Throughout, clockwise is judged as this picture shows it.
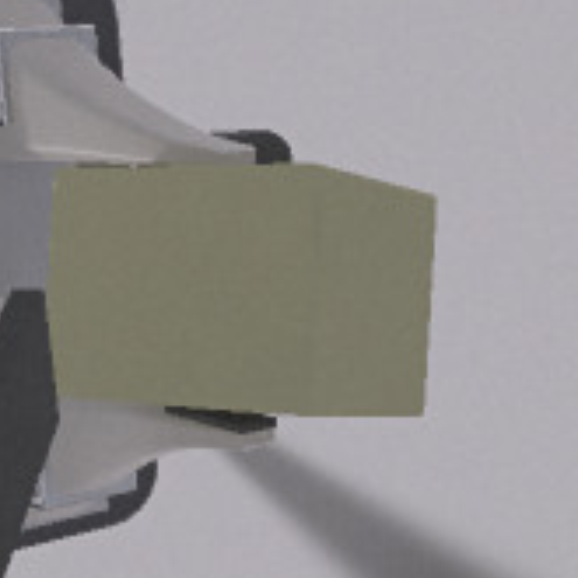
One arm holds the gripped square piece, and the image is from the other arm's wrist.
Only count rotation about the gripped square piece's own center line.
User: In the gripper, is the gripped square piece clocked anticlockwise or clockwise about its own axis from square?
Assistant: clockwise
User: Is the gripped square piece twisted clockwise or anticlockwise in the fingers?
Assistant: clockwise
